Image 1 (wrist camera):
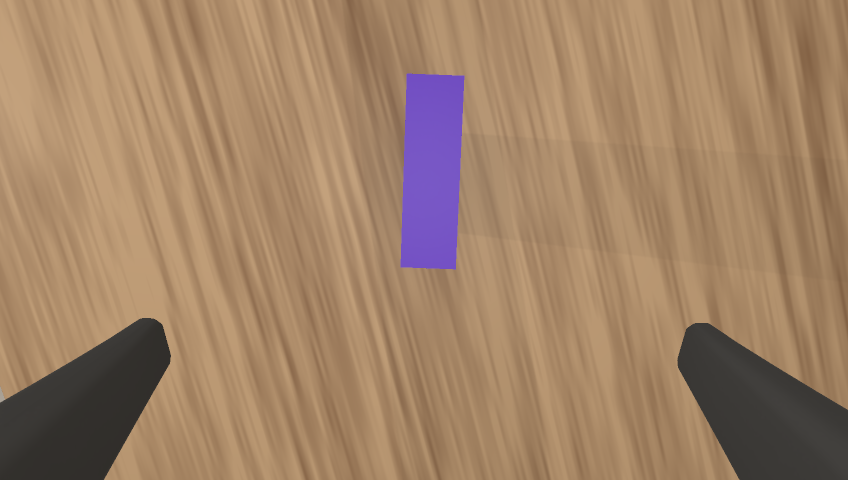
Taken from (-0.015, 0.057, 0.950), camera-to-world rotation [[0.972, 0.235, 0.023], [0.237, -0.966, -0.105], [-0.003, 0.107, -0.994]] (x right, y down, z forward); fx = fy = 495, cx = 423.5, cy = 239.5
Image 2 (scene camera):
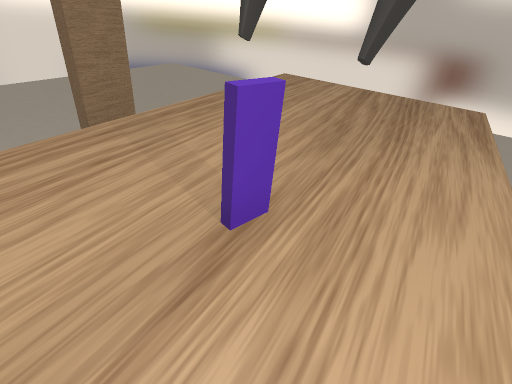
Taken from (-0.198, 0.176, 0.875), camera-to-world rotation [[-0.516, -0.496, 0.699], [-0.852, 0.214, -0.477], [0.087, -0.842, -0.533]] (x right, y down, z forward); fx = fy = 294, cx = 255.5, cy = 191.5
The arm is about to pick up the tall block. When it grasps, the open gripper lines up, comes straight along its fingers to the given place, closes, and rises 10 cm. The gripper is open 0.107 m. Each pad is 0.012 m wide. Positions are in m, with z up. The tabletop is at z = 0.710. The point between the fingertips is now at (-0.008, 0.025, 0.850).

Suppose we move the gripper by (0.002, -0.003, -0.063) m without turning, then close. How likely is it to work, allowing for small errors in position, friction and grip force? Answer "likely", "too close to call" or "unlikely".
unlikely
